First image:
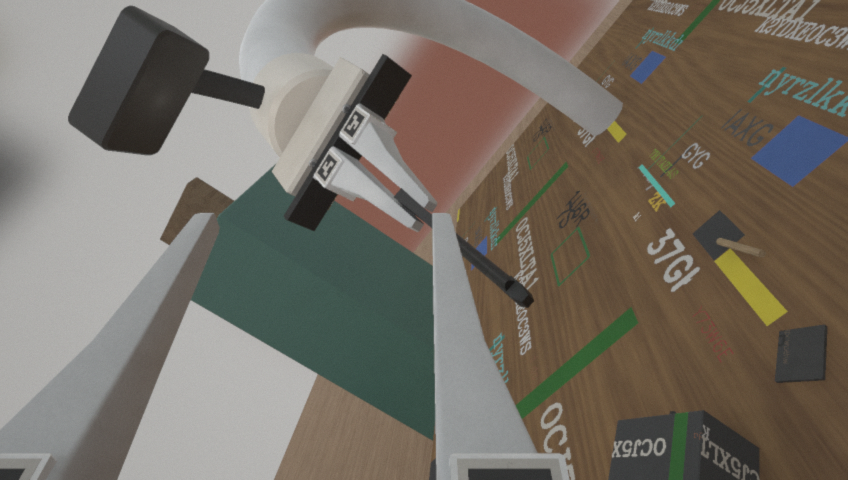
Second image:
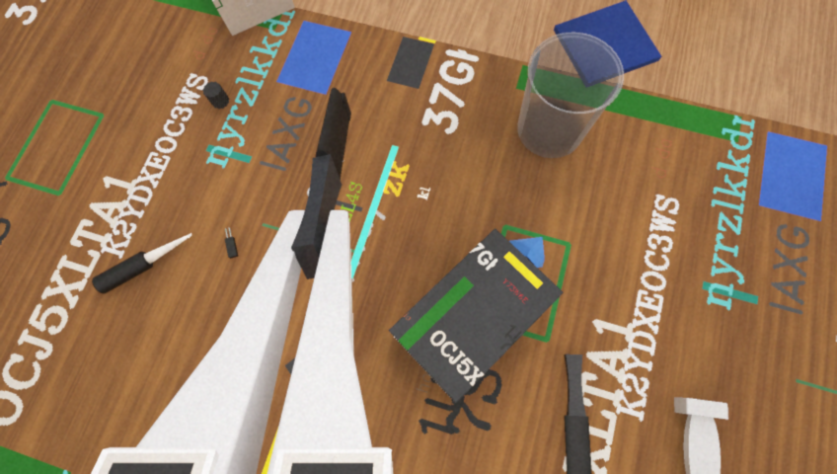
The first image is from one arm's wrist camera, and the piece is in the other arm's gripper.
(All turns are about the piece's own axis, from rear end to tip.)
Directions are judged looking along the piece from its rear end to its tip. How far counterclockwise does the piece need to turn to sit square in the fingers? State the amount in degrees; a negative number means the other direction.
-12
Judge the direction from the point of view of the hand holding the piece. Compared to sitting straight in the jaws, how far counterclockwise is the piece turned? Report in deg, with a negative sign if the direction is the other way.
12
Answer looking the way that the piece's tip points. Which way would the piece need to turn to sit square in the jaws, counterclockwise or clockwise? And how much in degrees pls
clockwise, 12°
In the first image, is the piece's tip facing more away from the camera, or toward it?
toward
